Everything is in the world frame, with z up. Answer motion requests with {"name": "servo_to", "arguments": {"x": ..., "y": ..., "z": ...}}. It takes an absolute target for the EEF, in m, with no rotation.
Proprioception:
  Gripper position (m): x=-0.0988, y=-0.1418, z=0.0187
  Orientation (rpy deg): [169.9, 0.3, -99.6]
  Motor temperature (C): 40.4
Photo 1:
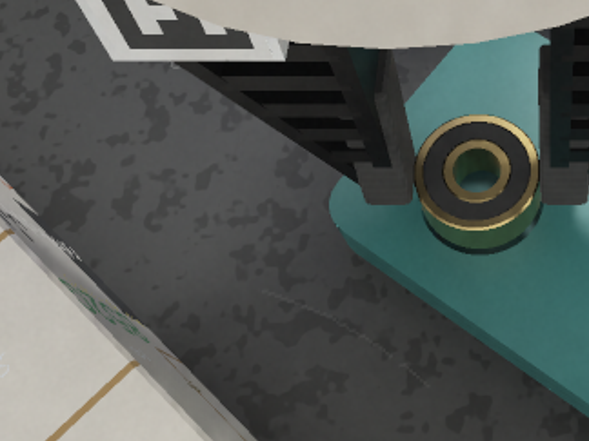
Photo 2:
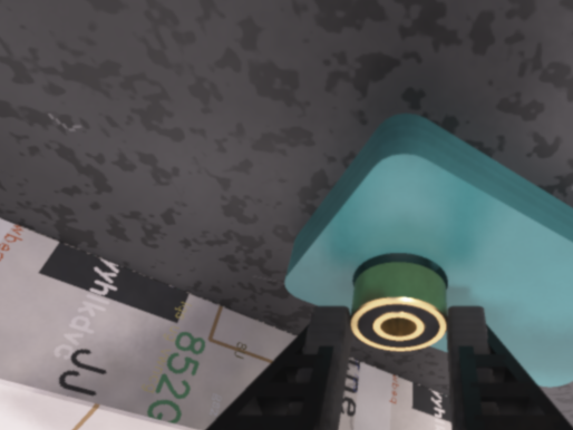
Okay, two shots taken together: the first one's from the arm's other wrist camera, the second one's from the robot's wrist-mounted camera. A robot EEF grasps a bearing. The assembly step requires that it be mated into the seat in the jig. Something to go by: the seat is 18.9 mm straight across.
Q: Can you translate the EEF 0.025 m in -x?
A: {"name": "servo_to", "arguments": {"x": -0.1238, "y": -0.1418, "z": 0.0187}}
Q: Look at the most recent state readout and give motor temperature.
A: 40.4 C
